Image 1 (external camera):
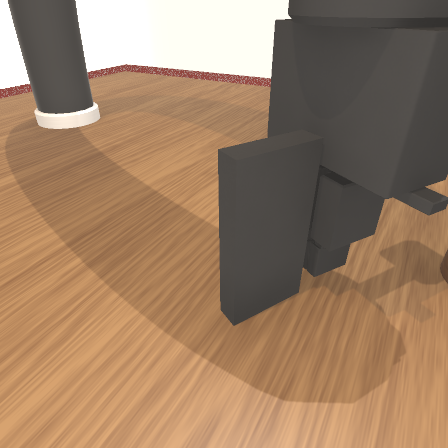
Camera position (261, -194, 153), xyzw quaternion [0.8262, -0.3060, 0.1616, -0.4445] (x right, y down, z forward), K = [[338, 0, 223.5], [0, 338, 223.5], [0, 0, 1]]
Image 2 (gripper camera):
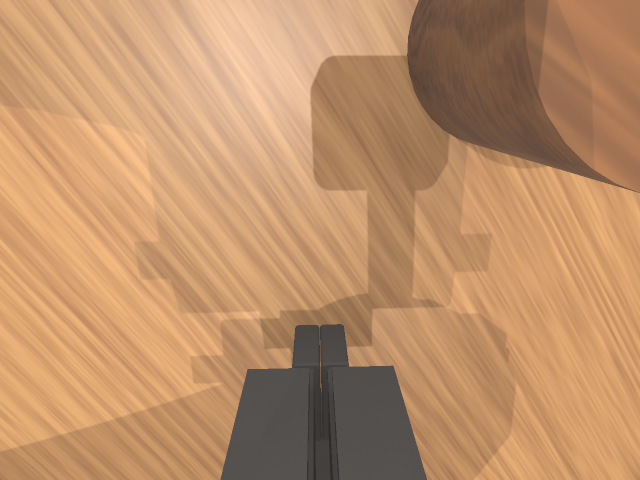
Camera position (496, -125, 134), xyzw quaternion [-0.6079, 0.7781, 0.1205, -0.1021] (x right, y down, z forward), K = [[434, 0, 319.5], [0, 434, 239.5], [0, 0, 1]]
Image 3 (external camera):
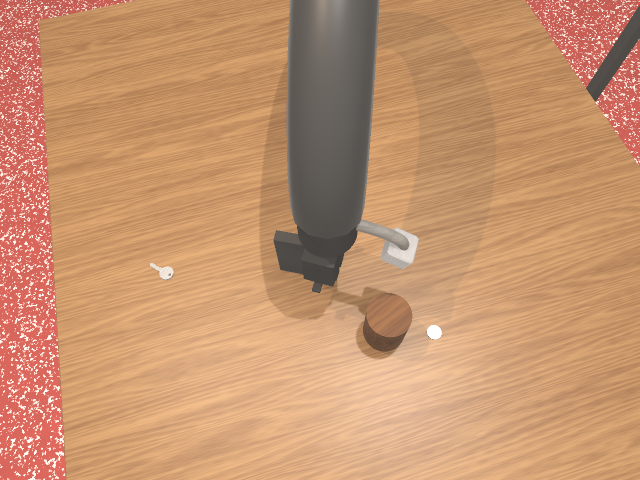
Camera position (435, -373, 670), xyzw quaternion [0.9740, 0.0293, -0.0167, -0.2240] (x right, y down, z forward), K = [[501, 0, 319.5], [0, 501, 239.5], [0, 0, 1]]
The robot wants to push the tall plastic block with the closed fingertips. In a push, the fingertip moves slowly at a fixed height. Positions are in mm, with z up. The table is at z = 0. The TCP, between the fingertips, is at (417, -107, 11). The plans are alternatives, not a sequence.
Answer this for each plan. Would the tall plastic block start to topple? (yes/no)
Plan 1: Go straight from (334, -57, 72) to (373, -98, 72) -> yes
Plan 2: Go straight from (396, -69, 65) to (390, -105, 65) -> yes
